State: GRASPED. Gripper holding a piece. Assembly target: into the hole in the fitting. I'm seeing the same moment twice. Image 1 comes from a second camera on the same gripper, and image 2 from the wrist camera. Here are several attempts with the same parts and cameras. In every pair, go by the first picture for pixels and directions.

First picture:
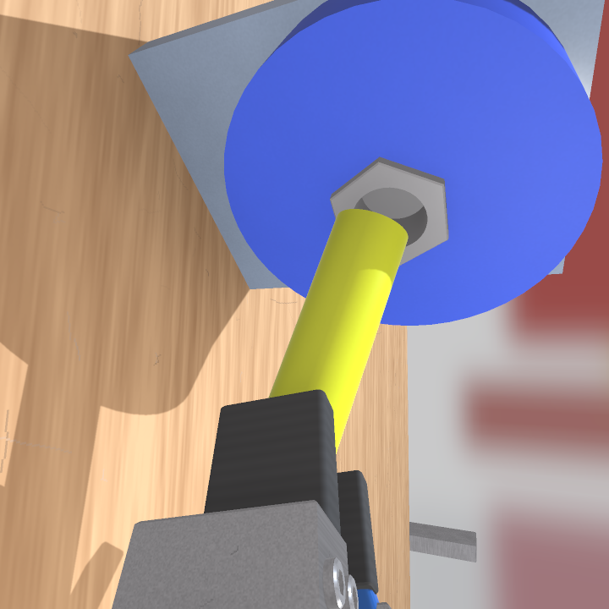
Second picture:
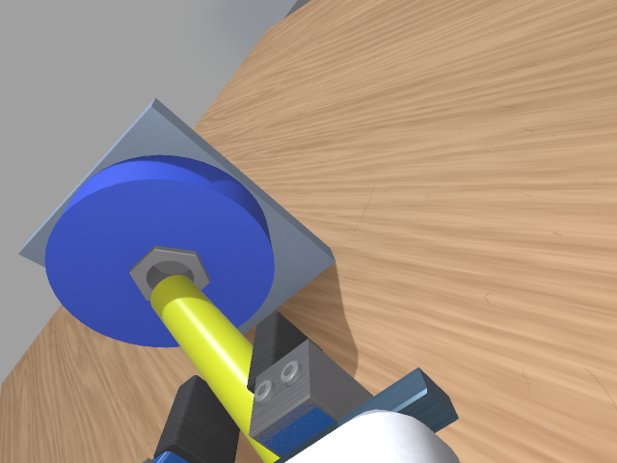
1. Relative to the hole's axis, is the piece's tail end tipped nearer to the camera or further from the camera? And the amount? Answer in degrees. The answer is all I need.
further, 28.4°

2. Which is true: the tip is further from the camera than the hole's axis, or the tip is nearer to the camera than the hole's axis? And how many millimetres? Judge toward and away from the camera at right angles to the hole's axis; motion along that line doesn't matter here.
nearer, 0.8 mm

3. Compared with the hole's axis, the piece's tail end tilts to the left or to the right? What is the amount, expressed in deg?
left, 7.4°

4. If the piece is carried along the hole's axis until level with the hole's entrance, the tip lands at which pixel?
(374, 215)

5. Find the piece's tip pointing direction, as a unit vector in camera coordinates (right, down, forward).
[0.35, -0.92, 0.20]

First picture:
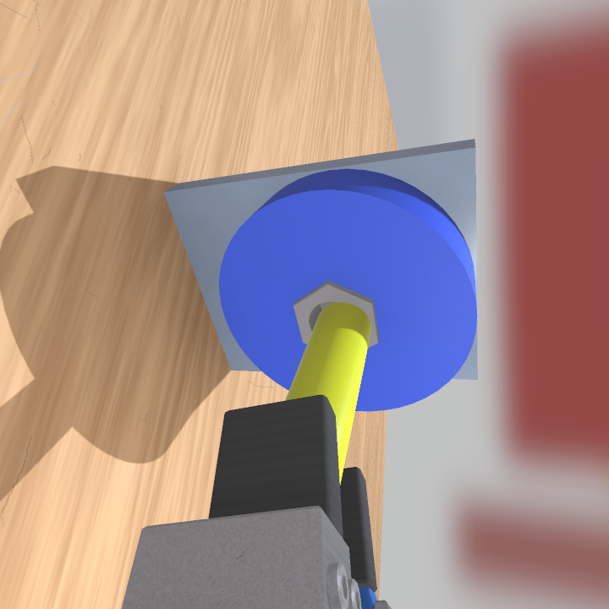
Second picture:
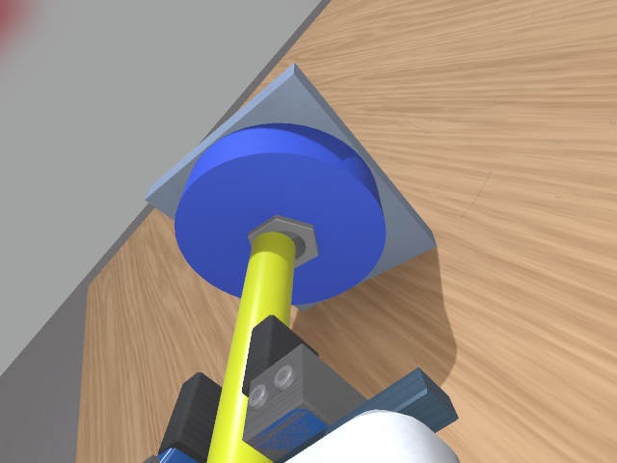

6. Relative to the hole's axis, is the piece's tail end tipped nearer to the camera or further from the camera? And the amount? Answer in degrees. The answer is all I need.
nearer, 1.4°

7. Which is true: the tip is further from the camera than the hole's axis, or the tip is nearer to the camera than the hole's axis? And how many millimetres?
nearer, 3.6 mm

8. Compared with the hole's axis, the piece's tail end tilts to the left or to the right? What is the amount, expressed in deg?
right, 2.5°

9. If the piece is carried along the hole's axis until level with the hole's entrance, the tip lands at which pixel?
(345, 320)

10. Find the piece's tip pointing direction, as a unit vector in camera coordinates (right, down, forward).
[0.24, -0.53, 0.81]

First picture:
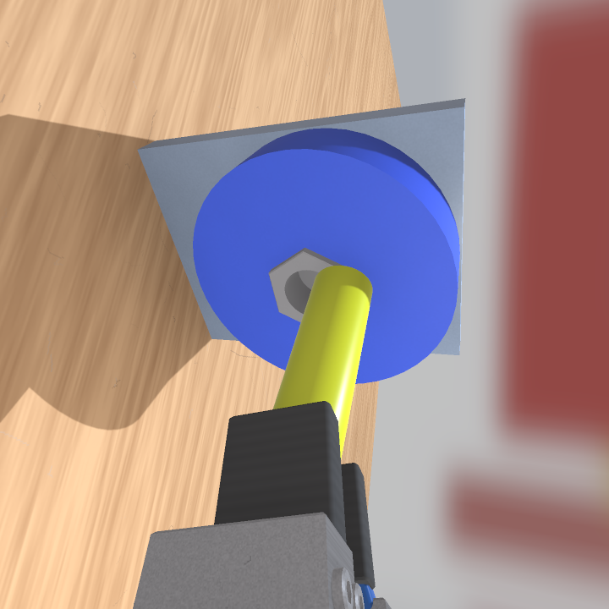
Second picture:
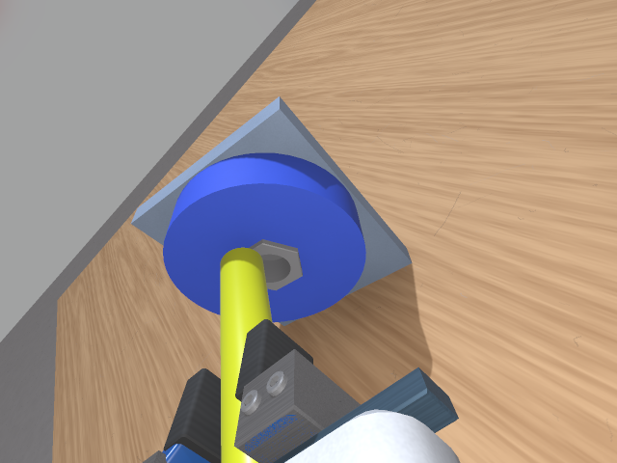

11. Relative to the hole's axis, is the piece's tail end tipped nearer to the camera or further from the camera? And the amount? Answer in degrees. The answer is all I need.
further, 8.6°

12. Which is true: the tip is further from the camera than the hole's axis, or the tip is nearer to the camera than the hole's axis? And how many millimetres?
nearer, 11.1 mm

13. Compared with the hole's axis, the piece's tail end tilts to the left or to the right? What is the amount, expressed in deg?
right, 7.1°

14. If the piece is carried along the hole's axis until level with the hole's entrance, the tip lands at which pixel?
(345, 282)

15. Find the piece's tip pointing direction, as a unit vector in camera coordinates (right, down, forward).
[0.24, -0.72, 0.65]
